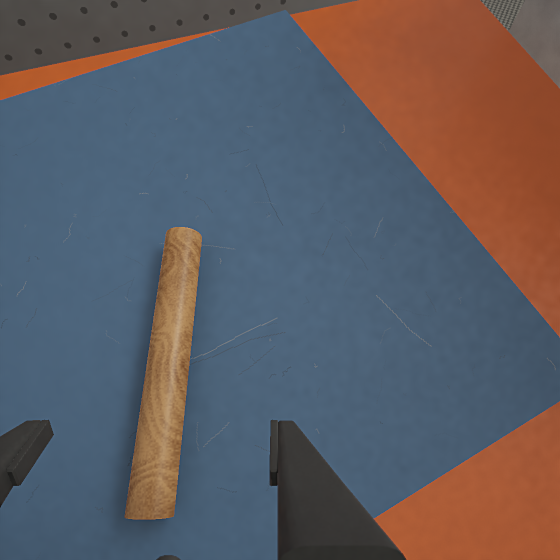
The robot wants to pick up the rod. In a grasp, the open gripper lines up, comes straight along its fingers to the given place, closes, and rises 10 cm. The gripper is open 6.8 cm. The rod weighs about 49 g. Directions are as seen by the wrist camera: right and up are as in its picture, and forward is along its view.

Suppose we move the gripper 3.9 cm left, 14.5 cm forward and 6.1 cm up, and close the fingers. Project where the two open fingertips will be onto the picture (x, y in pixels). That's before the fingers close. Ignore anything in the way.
[118, 257] and [218, 257]

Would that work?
Yes.
